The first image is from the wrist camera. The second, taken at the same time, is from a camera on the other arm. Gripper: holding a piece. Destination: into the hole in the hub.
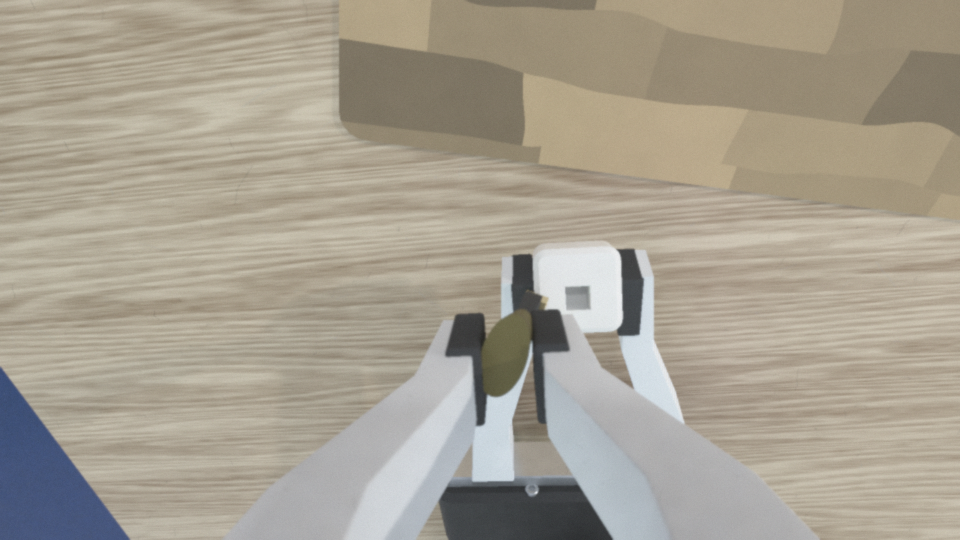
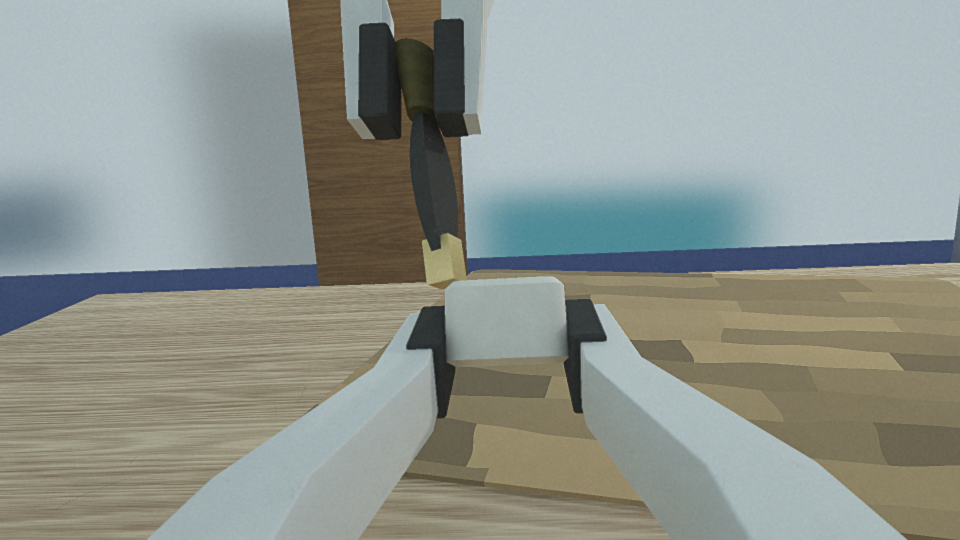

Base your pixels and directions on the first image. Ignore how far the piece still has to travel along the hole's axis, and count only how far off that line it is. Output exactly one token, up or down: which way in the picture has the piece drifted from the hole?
down
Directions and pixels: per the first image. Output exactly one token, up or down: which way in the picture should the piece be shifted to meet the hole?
up
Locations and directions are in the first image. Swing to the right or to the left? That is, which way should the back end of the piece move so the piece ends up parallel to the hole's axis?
Right
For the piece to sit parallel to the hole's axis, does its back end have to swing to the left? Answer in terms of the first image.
No
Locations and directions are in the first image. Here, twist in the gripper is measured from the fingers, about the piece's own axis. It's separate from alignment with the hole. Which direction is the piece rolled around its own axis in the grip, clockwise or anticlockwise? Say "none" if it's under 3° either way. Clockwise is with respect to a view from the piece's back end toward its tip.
Clockwise
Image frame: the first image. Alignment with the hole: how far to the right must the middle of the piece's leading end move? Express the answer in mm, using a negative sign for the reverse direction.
+12.0
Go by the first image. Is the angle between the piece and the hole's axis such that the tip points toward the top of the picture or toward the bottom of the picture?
Down
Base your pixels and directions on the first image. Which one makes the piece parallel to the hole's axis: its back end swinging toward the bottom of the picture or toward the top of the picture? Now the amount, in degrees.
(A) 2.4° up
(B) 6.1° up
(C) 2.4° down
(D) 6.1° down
C
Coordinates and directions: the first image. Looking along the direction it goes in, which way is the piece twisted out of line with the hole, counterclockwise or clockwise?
It's twisted 20.5° clockwise out of line.
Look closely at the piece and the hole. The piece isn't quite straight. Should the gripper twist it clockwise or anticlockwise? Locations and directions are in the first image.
anticlockwise
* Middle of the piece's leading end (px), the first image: (534, 304)
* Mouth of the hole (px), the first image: (577, 298)
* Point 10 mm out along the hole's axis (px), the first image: (580, 306)
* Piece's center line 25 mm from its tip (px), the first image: (524, 322)
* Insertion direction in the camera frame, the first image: [0.09, -0.15, 0.98]
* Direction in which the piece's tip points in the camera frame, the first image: [0.20, -0.11, 0.97]
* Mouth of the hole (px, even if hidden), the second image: (503, 286)
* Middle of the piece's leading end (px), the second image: (447, 284)
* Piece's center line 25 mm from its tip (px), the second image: (433, 178)
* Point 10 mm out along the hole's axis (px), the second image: (501, 241)
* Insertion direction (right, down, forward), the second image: [0.03, 0.97, -0.22]
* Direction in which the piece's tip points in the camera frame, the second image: [0.14, 0.95, -0.27]
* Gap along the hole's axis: 0.9 mm
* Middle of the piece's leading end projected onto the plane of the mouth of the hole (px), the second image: (447, 288)
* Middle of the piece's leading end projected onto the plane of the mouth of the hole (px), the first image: (534, 303)
